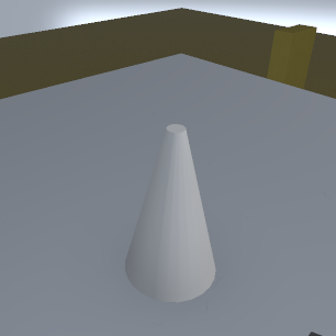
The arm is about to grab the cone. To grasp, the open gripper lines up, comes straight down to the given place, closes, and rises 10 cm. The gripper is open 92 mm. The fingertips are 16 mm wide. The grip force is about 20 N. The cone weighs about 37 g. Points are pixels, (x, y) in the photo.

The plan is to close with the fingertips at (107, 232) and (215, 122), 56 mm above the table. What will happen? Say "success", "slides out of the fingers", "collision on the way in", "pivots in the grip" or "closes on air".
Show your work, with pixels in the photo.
Way in: clear.
The fingers overlap it by 16 mm from their tips.
Width at the pads: 14 mm
Once gripped, the pads press on it about 15° from head-on.
Weight: about 37 g
Center of mass: (171, 230), 0 mm horizontally from the middle of where it's gripped
The pads can hold that.
Answer: success
